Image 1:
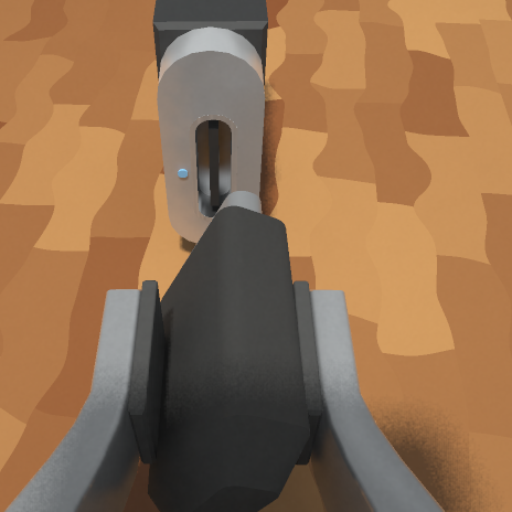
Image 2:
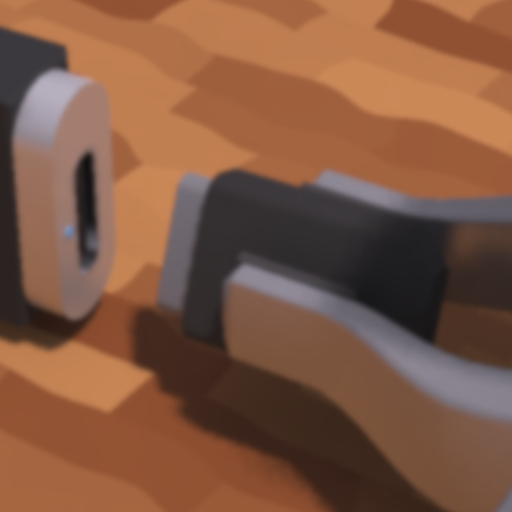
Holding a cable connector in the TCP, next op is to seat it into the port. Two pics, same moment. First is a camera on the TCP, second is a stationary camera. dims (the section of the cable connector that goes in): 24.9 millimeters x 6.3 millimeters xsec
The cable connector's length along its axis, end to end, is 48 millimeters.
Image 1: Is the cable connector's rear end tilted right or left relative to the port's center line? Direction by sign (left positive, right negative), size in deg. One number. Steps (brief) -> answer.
Leading end at (218, 238)
30 mm back along its center line: (220, 387)
If it were straight, that would be at (218, 388)
The difference has a component of 1.9 px right
At about 6.81 px/mm, that's 1.9 / 6.81 = 0.3 mm
Its rear end leans asin(0.3 / 30) = 1° that way, so its leading end points left
Final answer: -1
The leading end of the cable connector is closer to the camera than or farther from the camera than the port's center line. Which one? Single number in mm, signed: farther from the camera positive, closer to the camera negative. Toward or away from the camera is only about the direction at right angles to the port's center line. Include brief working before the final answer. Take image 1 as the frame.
Image 1: leading end at (218, 238), port at (214, 172)
Image 2: leading end at (173, 240), port at (86, 212)
Let g be the gap along the axis, d the offset away from image 1's camera, and s the offset to the right in image 1
s ≈ 0.9 mm
In image 1 it looks 11.7 mm out along the axis: 0.66 g + 0.75 d = 11.7
In image 2 it looks -0.2 mm across the axis (down is positive): 0.75 d - 0.66 s = -0.2
Solving: g = 17.1 mm, d = 0.5 mm
Final answer: 0.5
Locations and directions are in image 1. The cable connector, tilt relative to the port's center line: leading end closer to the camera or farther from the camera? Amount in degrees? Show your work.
Leading end at (218, 238)
30 mm back along its center line: (220, 387)
If it were straight, that would be at (218, 388)
The difference has a component of 1.0 px closer to the camera
At about 3.32 px/mm, that's 1.0 / 3.32 = 0.3 mm
Its rear end leans asin(0.3 / 30) = 1° that way, so its leading end points farther from the camera
Final answer: Farther, 1 degree
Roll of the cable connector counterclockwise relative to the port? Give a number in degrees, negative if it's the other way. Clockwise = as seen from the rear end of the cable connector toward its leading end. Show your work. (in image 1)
Across its leading end, its midline runs from (202, 233) to (234, 242)
Matched to the port, that would run from (201, 238) to (236, 237)
So it's rolled about 25° clockwise
Final answer: -25
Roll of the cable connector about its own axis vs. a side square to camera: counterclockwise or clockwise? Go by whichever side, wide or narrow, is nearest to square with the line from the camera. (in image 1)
Clockwise
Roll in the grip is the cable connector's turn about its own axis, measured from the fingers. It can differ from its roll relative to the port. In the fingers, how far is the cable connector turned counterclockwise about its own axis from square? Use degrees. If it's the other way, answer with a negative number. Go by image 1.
-25
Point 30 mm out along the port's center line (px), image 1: (213, 293)
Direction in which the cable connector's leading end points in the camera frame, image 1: [-0.01, -0.74, 0.67]
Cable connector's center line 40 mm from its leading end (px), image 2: (387, 308)
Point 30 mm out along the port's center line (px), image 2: (237, 263)
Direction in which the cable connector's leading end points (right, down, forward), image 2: [-0.83, -0.24, 0.50]
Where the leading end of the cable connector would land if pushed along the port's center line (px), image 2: (89, 212)
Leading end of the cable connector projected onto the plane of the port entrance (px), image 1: (218, 174)
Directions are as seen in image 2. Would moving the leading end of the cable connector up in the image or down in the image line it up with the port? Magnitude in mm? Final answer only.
Down, 0.2 mm
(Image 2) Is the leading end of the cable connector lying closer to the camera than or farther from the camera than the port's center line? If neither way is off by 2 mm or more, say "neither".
neither
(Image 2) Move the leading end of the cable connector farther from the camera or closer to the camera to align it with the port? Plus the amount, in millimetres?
Closer, 1.1 mm
